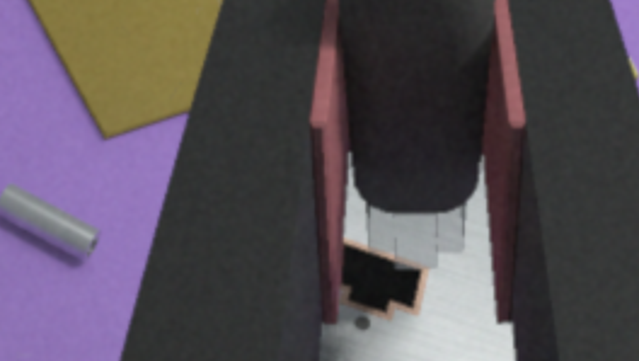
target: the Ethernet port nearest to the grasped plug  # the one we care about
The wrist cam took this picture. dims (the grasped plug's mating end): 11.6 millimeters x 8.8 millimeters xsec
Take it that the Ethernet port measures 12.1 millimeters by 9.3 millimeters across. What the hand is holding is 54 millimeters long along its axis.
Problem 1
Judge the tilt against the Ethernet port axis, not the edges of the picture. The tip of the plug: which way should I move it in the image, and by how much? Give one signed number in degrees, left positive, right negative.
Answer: 12°
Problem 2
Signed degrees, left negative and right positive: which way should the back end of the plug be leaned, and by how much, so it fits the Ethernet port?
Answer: +12°
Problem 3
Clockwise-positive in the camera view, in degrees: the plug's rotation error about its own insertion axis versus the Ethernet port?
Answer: -12°
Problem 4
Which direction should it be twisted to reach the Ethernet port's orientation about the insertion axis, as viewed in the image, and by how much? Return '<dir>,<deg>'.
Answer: clockwise,12
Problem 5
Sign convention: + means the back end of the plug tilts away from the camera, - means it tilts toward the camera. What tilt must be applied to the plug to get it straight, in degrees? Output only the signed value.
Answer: +17
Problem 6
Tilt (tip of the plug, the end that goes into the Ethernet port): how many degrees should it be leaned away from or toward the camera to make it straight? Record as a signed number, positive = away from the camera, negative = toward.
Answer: -17°
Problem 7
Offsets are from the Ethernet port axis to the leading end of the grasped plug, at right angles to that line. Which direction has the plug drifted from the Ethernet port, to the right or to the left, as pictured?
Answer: It has drifted to the right.
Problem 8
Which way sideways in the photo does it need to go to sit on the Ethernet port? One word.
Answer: left
